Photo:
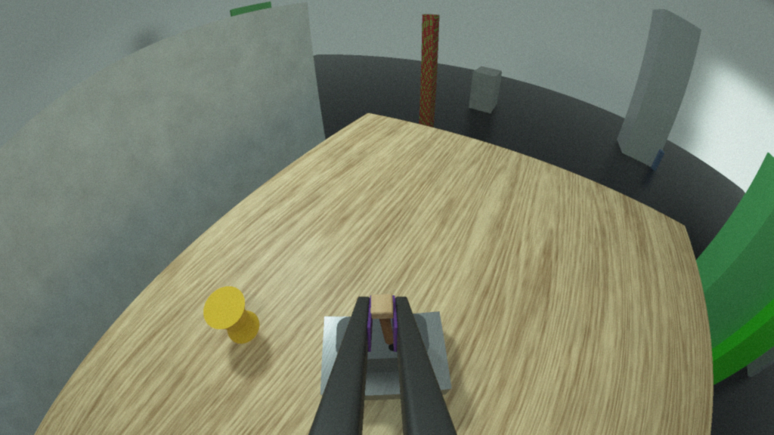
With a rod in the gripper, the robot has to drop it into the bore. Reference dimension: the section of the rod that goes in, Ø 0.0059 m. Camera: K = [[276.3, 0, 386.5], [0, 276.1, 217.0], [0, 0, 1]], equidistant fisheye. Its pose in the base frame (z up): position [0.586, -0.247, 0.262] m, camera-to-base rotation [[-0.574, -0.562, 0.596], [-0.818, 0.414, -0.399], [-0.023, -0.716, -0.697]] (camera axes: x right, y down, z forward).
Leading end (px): [389, 340]
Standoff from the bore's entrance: 20 mm
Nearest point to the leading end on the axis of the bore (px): [392, 337]
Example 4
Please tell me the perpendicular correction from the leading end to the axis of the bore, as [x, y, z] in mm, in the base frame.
[0.4, -2.7, 0.0]
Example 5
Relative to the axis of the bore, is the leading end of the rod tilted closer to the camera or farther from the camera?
Farther
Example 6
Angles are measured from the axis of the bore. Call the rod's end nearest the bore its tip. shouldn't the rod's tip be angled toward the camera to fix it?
yes
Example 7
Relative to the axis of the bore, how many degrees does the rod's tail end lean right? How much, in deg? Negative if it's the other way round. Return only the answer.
-3
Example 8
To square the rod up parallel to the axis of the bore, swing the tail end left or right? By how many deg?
Right, 3 deg
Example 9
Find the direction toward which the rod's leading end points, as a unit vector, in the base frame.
[0.01, -0.07, -1.00]
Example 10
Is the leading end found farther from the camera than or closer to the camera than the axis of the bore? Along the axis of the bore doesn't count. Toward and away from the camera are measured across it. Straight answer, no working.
Closer
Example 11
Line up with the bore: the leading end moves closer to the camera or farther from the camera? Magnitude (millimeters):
Farther, 2 mm
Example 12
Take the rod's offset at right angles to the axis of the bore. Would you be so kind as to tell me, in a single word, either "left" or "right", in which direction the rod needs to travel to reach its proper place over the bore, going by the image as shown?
right
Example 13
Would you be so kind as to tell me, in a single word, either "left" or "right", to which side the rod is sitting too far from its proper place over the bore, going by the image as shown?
left
